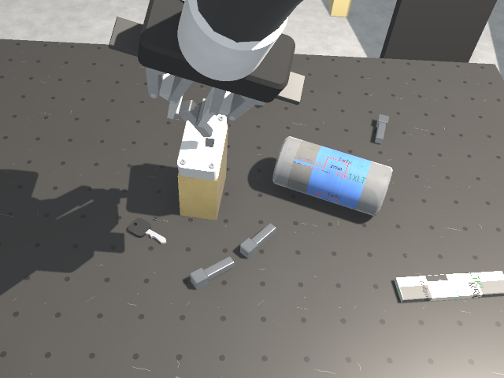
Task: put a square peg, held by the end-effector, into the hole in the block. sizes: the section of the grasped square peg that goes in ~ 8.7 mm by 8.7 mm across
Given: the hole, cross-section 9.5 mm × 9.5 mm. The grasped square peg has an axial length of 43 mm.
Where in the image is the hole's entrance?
(209, 142)

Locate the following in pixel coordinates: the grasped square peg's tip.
(208, 133)

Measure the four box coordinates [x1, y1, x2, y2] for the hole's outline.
[203, 137, 215, 147]

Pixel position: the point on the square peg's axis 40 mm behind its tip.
(186, 107)

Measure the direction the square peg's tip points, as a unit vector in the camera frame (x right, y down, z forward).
[0.40, 0.45, 0.80]

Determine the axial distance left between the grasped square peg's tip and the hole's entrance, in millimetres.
16.4 mm

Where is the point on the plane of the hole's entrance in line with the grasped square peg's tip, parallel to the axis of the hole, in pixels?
(209, 142)

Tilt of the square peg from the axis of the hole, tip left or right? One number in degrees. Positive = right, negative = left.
25

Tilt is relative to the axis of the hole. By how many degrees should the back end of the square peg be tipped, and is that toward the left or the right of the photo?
25°, toward the right.

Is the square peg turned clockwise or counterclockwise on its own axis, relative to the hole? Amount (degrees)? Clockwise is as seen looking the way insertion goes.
Can't tell exactly from this view: somewhere between 8° clockwise and 21° counterclockwise. I'd look again from closer, or from another side.

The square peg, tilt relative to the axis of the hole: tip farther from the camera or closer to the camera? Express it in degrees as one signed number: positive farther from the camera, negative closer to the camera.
-8

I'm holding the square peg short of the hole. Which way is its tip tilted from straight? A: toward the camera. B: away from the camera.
A
